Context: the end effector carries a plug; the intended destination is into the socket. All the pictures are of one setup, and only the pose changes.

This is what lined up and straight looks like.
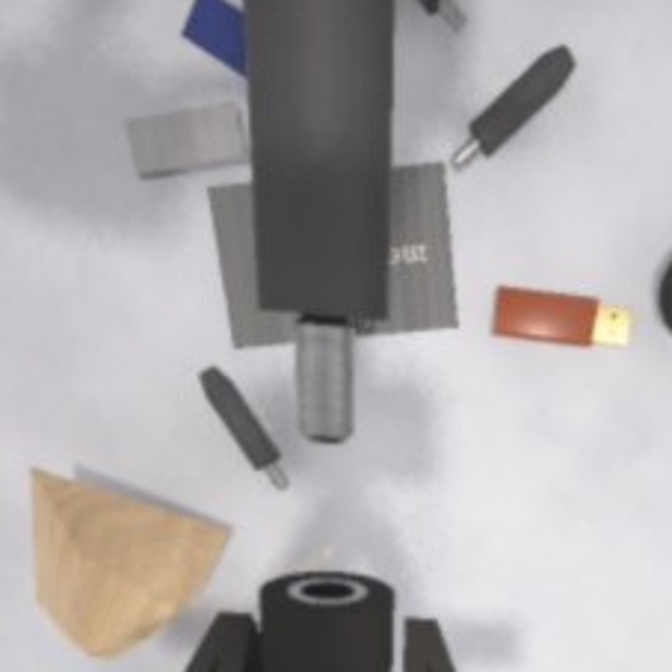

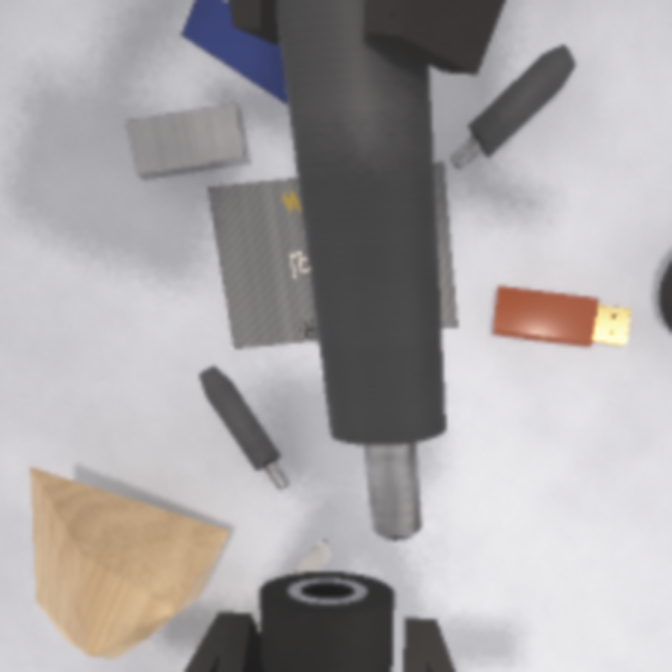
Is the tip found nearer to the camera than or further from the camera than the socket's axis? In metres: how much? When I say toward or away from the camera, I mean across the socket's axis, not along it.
further, 0.0034 m
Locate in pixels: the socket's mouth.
(328, 591)
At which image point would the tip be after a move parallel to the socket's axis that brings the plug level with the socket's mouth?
(396, 583)

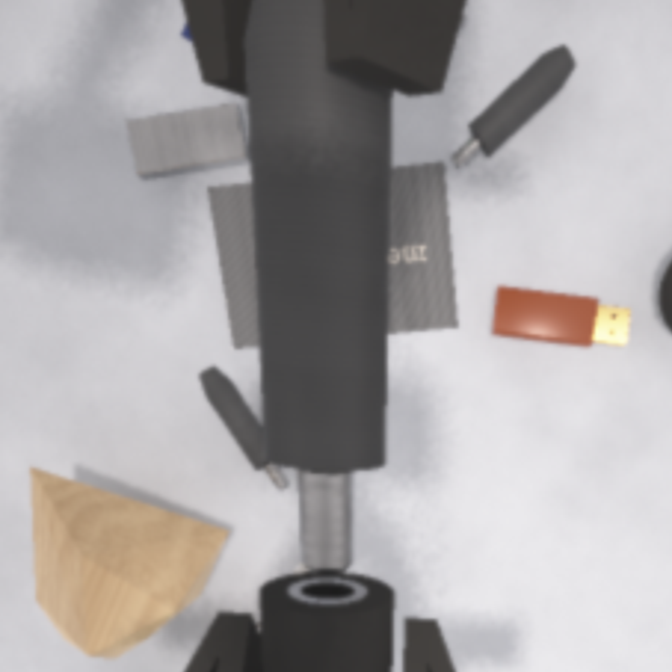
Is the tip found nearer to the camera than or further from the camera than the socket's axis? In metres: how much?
nearer, 0.0001 m
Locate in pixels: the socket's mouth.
(328, 591)
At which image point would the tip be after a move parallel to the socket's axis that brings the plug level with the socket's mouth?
(327, 591)

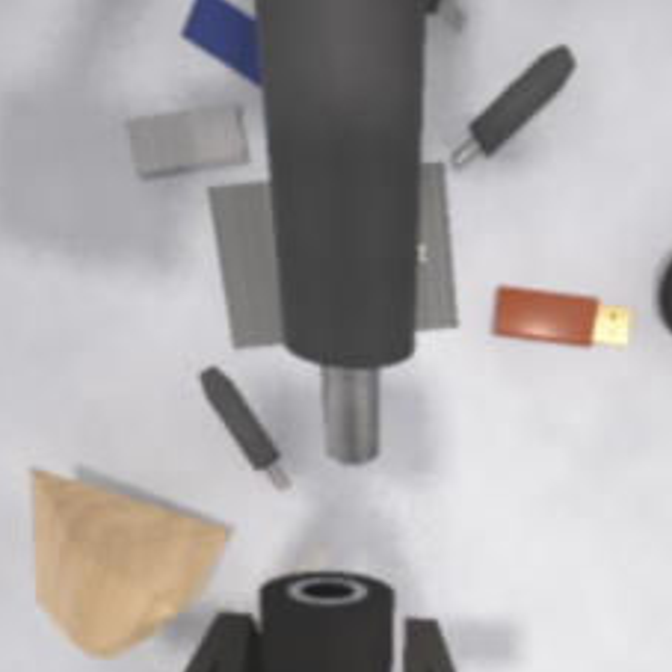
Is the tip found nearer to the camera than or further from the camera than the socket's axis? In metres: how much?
further, 0.0006 m
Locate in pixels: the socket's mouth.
(328, 591)
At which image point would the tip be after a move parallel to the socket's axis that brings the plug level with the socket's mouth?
(352, 589)

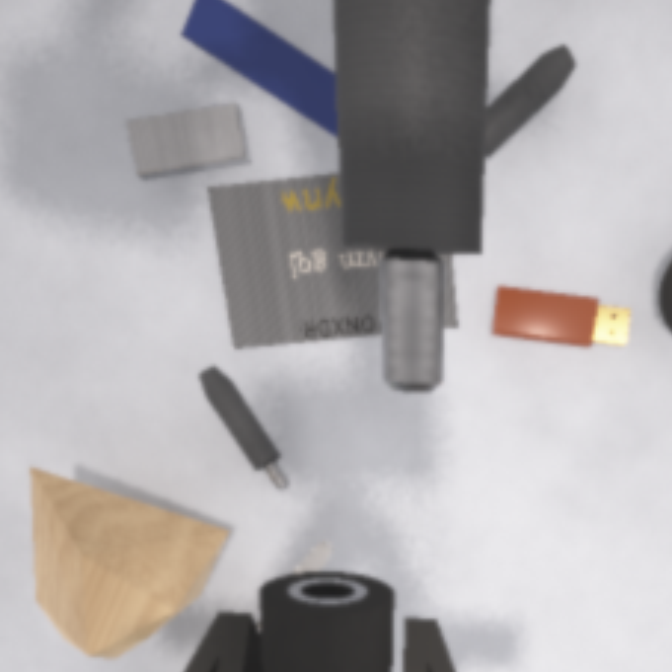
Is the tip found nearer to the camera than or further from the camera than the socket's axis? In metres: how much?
nearer, 0.0044 m
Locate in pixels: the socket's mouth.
(328, 591)
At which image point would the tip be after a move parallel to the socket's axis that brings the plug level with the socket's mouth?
(405, 607)

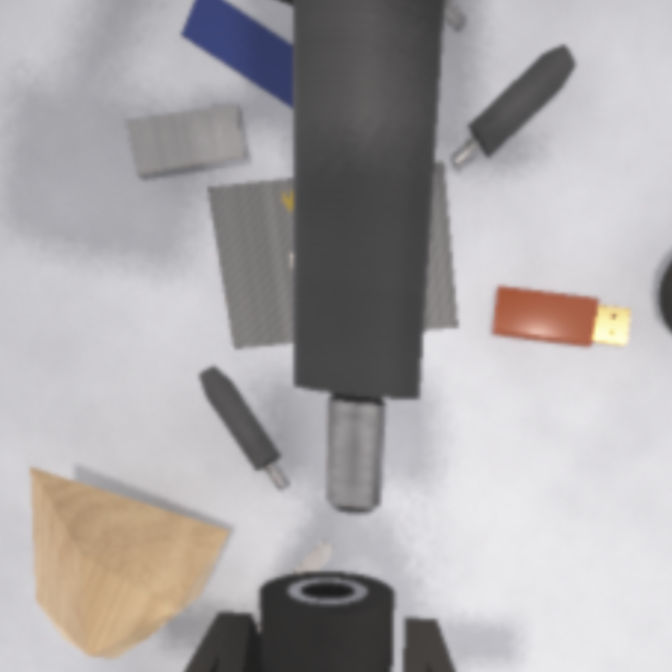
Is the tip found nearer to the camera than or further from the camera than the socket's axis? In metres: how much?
nearer, 0.0018 m
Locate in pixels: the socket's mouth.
(328, 591)
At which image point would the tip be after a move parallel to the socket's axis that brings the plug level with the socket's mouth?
(353, 596)

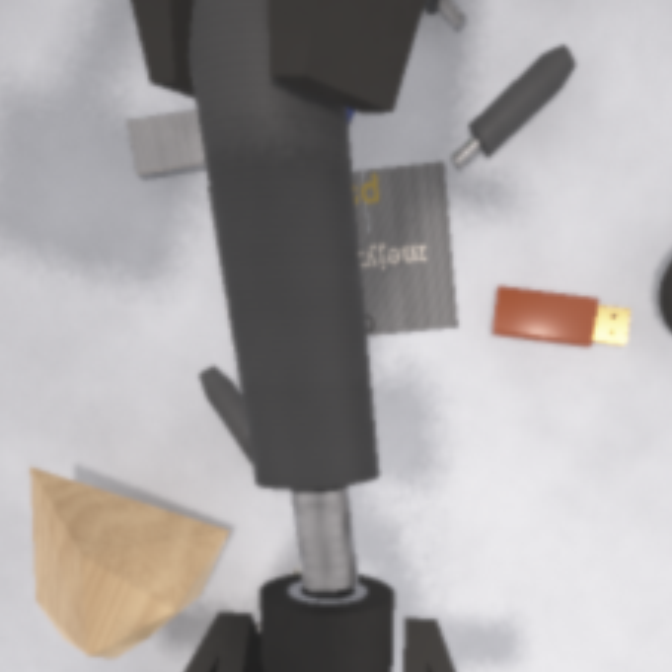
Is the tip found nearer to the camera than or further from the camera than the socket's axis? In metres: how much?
nearer, 0.0037 m
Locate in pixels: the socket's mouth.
(328, 591)
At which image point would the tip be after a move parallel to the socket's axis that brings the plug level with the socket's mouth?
(332, 602)

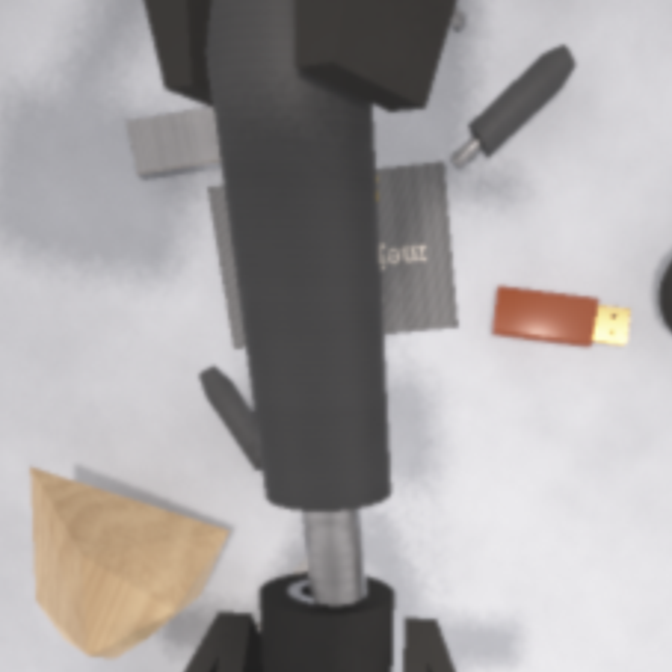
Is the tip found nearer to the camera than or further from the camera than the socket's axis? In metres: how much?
nearer, 0.0042 m
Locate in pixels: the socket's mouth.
(328, 591)
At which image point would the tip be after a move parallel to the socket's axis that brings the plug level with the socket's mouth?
(339, 604)
